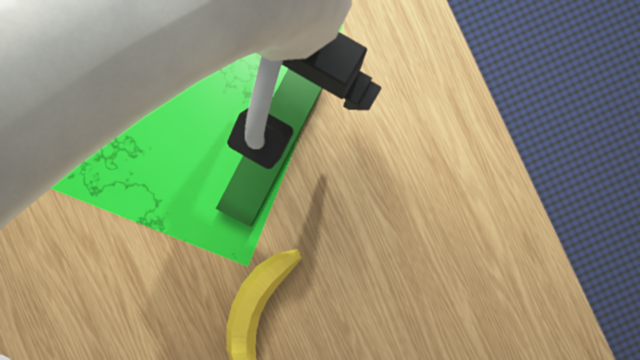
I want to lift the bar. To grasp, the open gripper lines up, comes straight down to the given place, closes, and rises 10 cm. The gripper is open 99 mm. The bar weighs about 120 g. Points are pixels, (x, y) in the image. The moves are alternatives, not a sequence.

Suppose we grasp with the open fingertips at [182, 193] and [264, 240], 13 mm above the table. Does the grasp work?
No

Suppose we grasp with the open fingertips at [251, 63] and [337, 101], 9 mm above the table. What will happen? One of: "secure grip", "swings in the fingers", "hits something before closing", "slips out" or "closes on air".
secure grip

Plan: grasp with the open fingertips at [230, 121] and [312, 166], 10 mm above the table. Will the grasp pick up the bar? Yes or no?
Yes

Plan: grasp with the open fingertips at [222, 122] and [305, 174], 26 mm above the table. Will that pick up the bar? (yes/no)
no

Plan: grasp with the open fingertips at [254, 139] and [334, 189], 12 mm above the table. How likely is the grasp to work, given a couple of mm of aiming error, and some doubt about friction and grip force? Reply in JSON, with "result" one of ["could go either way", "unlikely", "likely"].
{"result": "could go either way"}

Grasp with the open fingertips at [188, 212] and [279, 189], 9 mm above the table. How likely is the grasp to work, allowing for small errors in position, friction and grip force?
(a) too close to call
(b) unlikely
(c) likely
b
